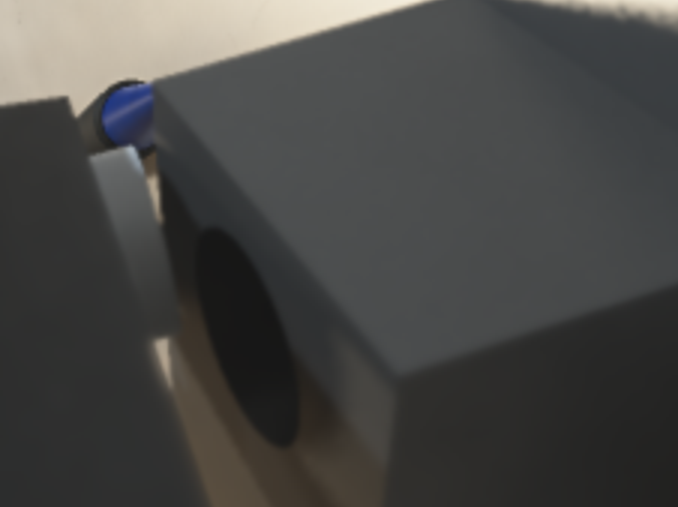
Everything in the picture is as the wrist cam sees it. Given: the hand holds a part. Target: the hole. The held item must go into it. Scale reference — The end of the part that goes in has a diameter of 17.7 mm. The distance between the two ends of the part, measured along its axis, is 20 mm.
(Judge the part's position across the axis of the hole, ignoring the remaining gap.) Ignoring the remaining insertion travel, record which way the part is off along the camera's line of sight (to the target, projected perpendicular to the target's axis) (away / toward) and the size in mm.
Away, 10 mm

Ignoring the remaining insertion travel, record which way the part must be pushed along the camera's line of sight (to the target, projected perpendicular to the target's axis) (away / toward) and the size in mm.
Toward, 10 mm

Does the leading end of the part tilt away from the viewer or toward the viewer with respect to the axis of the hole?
toward

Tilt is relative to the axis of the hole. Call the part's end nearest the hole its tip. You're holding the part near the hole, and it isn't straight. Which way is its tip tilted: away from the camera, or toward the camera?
toward

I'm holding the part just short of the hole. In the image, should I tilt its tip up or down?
Up

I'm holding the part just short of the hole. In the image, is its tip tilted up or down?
Down

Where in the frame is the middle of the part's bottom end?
[154, 240]

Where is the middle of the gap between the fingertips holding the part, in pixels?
[21, 231]

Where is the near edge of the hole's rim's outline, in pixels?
[285, 331]

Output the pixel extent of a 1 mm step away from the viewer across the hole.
4.0

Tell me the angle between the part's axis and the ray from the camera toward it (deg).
85

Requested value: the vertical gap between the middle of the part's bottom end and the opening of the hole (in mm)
2

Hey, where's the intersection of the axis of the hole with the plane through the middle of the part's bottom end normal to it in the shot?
[222, 343]

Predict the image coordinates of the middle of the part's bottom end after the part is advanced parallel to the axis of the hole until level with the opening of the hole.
[173, 234]
